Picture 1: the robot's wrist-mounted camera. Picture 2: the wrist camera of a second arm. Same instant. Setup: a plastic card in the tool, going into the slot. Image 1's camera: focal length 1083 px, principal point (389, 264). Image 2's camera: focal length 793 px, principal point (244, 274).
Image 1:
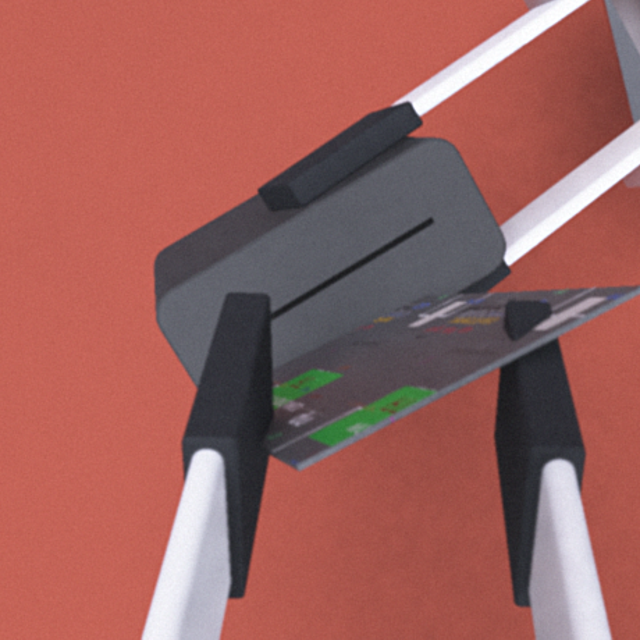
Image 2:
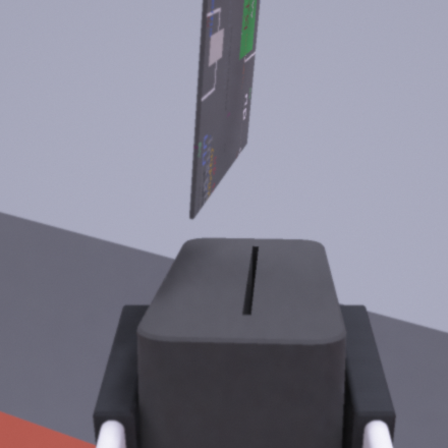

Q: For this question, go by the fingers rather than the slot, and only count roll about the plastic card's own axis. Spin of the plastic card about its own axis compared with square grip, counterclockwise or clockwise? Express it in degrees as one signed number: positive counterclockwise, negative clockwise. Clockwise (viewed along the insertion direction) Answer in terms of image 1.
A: 26
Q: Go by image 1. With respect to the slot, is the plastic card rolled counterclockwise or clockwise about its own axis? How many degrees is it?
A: clockwise, 8°
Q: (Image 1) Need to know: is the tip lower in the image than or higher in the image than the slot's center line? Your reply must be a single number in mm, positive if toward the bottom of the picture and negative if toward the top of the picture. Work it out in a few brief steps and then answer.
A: Tip at (312, 352), slot at (329, 282)
Gap along the axis ≈ 18.6 mm
Pushed straight in, it lands at (300, 335)
Its miss has a component of 51.8 px toward the bottom of the picture
Scale that way ≈ 4.45 px/mm
Offset = 51.8 / 4.45 = 11.6 mm
Final answer: 11.6
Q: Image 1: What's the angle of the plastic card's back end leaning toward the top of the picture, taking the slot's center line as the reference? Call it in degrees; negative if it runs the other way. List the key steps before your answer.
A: Tip at (312, 352)
50 mm back along its center line: (392, 361)
If it were straight, that would be at (358, 414)
The difference has a component of 49.5 px toward the top of the picture
At about 6.08 px/mm, that's 49.5 / 6.08 = 8.1 mm
Its back end leans asin(8.1 / 50) = 9° that way, so its tip points toward the bottom of the picture
Final answer: 9
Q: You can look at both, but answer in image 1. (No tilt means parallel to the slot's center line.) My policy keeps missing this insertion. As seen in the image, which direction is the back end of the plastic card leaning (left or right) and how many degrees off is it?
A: Right, 7 degrees
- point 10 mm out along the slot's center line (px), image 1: (336, 288)
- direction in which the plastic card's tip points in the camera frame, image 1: [-0.32, 0.05, 0.95]
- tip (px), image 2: (222, 176)
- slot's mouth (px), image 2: (251, 274)
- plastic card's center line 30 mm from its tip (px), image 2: (233, 31)
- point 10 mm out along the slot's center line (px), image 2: (252, 226)
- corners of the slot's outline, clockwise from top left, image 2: (252, 246), (258, 246), (251, 313), (242, 313)
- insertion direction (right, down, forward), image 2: [-0.01, 0.97, 0.25]
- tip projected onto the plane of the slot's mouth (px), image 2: (222, 261)
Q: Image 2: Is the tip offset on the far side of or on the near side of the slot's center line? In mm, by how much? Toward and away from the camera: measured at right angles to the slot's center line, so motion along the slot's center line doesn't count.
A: far side, 11.7 mm
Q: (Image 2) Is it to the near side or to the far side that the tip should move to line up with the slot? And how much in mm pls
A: near side, 11.7 mm
